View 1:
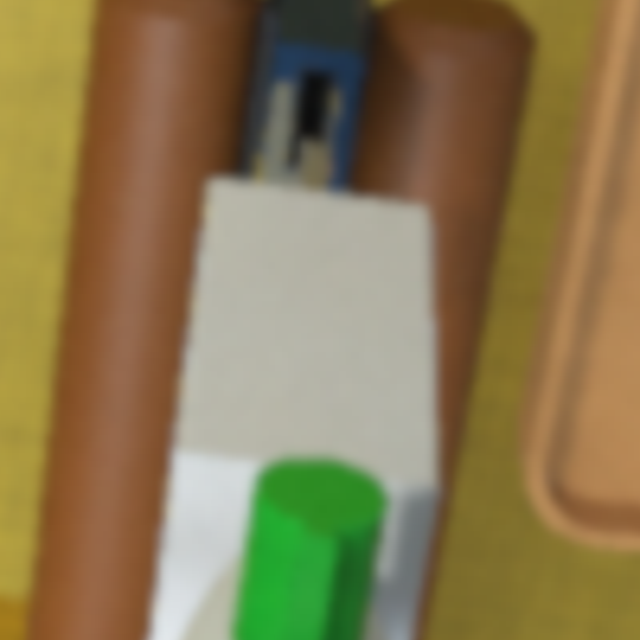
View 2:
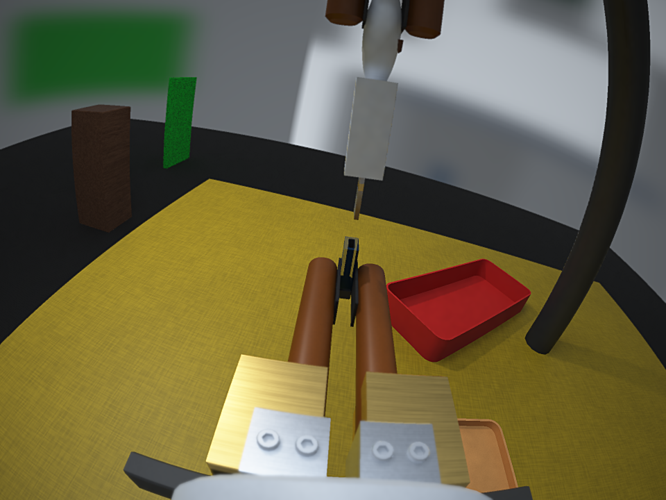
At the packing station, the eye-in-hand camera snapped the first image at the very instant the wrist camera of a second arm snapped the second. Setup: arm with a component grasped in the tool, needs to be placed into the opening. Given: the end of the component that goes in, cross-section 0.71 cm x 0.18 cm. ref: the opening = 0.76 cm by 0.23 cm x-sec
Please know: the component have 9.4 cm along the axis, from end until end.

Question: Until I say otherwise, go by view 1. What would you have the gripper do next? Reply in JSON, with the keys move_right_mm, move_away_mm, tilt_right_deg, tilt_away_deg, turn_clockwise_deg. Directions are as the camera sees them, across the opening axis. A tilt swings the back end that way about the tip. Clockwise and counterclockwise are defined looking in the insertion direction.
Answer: {"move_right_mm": 0.0, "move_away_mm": 0.1, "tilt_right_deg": 0, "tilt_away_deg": 0, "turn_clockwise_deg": 0}
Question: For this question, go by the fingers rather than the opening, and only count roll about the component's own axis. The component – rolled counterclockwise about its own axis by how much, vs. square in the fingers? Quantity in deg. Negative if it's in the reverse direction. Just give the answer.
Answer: 0
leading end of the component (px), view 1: (308, 190)
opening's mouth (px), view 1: (311, 121)
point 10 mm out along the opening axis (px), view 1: (309, 181)
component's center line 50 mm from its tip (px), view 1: (287, 594)
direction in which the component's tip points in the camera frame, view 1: [0.07, -0.55, 0.84]
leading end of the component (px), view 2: (356, 216)
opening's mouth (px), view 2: (351, 243)
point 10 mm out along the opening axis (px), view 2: (355, 220)
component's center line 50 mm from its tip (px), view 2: (375, 82)
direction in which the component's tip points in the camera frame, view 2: [-0.11, 0.87, 0.48]
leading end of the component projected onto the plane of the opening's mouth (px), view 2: (351, 243)
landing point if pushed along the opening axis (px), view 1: (310, 120)
